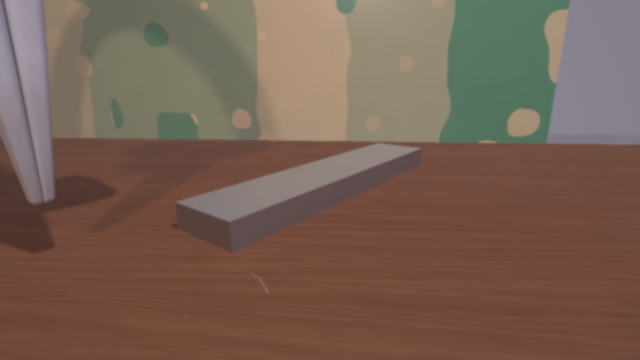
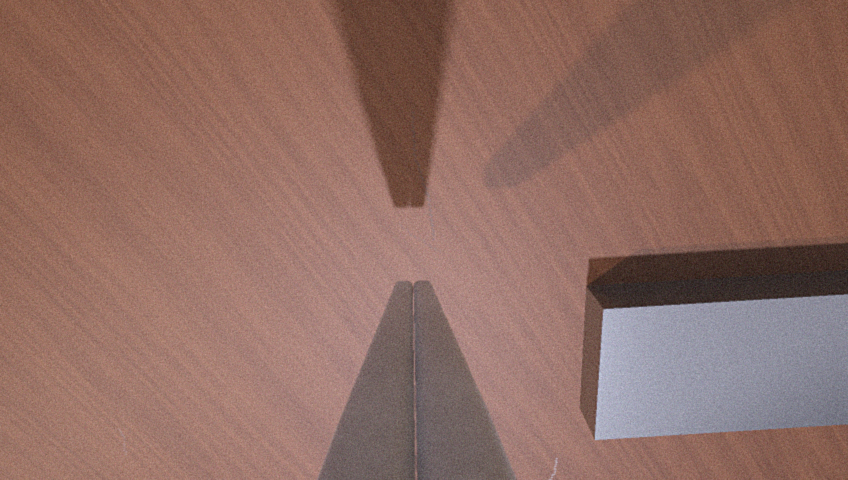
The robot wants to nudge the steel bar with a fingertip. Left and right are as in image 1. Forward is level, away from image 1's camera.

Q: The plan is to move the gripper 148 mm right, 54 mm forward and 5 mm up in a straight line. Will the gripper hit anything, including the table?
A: No.
